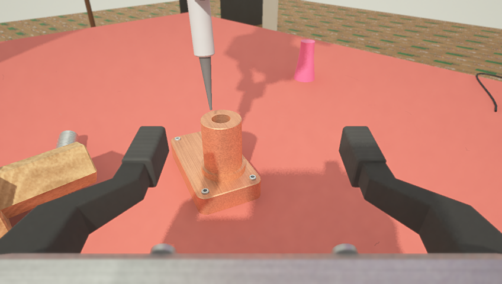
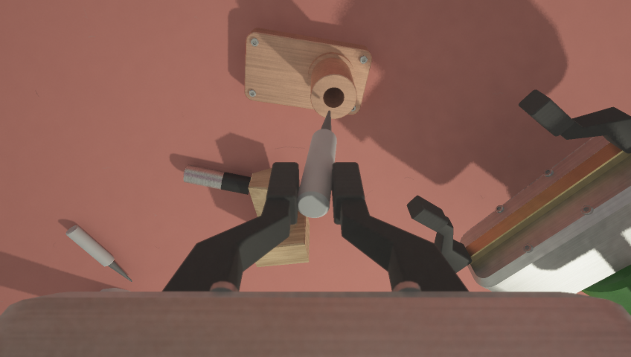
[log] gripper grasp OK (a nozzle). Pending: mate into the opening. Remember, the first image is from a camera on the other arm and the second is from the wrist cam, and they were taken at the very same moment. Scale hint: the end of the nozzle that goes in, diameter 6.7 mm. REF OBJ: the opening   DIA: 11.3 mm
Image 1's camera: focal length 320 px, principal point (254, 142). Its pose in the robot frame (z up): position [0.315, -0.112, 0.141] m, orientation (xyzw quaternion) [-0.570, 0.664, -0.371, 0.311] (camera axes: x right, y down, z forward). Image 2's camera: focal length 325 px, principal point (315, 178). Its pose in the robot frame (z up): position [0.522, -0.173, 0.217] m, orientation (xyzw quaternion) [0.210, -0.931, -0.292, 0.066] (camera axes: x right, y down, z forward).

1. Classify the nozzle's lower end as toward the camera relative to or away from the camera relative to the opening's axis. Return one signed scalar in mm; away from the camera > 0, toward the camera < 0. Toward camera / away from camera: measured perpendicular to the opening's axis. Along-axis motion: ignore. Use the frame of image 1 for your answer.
0
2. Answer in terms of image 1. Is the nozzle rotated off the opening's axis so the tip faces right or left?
right
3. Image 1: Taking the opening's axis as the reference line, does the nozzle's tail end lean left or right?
left
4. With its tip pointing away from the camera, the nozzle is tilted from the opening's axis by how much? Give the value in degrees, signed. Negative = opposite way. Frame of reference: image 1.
-5.5
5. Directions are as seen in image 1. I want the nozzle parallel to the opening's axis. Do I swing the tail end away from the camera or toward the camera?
toward
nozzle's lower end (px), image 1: (210, 109)
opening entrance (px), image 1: (221, 118)
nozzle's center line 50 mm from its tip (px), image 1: (200, 19)
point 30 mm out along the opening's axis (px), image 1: (218, 70)
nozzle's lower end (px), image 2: (329, 111)
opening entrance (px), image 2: (333, 97)
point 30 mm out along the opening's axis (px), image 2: (336, 121)
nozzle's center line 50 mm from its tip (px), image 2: (320, 161)
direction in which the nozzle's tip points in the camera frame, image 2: [0.11, -0.56, 0.82]
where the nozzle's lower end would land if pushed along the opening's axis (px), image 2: (329, 106)
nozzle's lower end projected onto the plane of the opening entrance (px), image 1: (211, 119)
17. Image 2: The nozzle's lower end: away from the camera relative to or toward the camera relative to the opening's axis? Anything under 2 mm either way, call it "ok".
away
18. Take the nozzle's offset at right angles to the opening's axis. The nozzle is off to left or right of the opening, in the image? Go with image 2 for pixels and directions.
Left
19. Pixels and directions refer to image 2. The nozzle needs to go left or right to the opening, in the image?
Right
